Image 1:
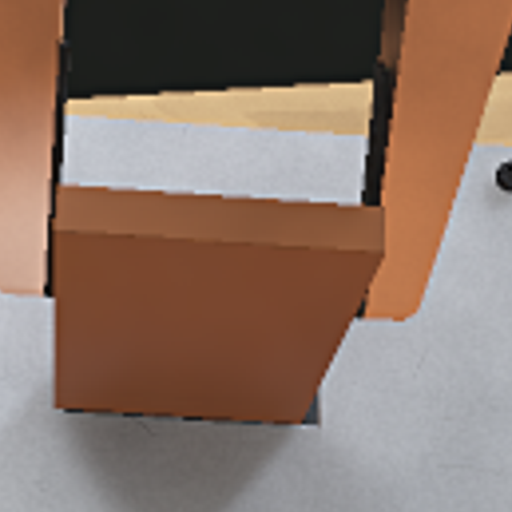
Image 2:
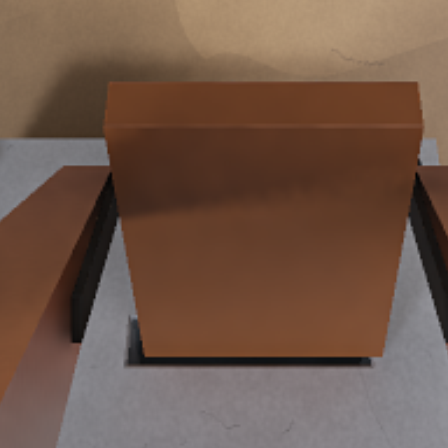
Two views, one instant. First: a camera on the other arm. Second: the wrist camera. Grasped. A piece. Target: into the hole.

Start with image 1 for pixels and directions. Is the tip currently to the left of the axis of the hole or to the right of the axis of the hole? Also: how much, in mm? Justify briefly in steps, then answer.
Tip at [177, 397], hole at [192, 395]
Gap along the axis ≈ 0.2 mm
Pushed straight in, it lands at [177, 397]
Its miss has a component of 14.2 px left
Scale that way ≈ 7.11 px/mm
Offset = 14.2 / 7.11 = 2.0 mm
Final answer: left, 2.0 mm

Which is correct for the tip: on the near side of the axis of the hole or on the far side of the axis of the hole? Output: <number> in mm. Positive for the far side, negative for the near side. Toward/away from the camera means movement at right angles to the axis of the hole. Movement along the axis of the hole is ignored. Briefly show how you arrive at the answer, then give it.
Image 1: tip at [177, 397], hole at [192, 395]
Image 2: tip at [263, 336], hole at [249, 340]
Let g be the gap along the axis, d the offset away from image 1's camera, and s the offset to the right in image 1
s ≈ -2.0 mm
In image 1 it looks -0.8 mm out along the axis: 0.31 g + 0.95 d + 0.01 s = -0.8
In image 2 it looks 0.4 mm out along the axis: 0.35 g - 0.91 d + 0.22 s = 0.4
Solving: g = 0.1 mm, d = -0.9 mm
Final answer: -0.9

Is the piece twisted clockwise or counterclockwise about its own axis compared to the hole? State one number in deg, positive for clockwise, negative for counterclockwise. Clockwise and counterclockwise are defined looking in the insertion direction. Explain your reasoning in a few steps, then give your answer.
Across its tip, its midline runs from [54, 389] to [300, 405]
Matched to the hole, that would run from [54, 389] to [300, 405]
So it's rolled about 0°
Final answer: 0
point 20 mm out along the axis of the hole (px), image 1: [205, 349]
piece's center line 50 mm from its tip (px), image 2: [263, 162]
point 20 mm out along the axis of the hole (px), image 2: [247, 280]
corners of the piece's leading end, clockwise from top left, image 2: [148, 316], [379, 316], [382, 357], [144, 357]
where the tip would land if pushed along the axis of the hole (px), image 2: [263, 337]
